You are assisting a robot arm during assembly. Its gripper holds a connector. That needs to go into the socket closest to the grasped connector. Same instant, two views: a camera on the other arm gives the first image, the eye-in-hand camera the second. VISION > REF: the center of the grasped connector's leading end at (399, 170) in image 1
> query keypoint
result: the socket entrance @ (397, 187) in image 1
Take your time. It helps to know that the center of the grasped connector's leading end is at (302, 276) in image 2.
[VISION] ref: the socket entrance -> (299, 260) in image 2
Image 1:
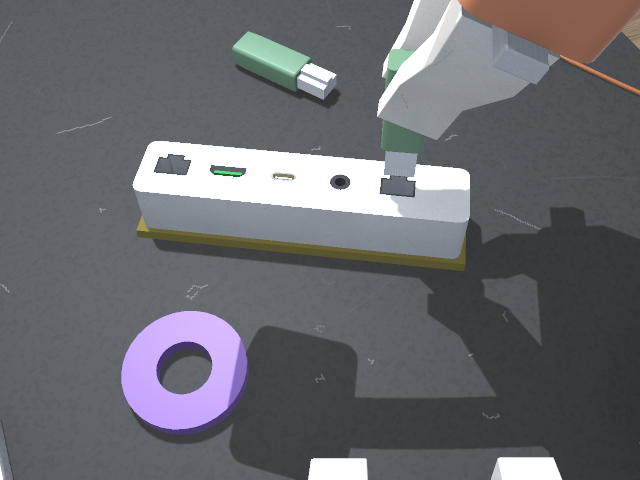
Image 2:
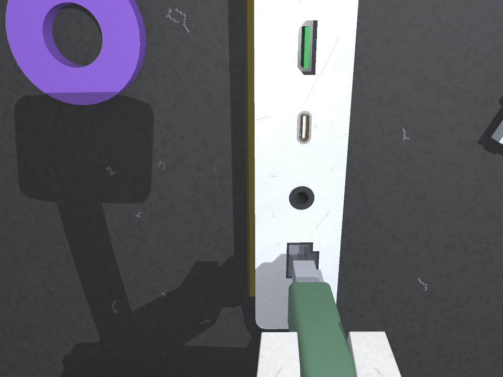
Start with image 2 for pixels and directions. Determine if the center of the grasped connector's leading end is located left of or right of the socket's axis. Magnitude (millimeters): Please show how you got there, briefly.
Tip at (302, 276), socket at (299, 260)
Gap along the axis ≈ 9.8 mm
Pushed straight in, it lands at (299, 260)
Its miss has a component of 0.1 px right
Scale that way ≈ 2.97 px/mm
Offset = 0.1 / 2.97 = 0.0 mm
Answer: 0.0 mm
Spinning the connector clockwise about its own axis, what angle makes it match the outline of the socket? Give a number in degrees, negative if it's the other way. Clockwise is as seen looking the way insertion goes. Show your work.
Across its tip, its midline runs from (288, 276) to (316, 276)
Matched to the socket, that would run from (288, 276) to (316, 276)
So it's rolled about 0°
Answer: 0
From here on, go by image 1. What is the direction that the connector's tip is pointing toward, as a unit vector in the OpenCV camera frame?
[0.02, 0.61, 0.79]
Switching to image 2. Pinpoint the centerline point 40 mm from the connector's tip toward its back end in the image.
(321, 366)
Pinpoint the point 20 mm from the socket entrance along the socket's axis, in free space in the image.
(306, 294)
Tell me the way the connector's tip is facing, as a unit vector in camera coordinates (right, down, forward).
[-0.01, -0.36, 0.93]
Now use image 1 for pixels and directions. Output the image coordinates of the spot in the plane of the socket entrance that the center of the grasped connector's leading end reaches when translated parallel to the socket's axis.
(397, 187)
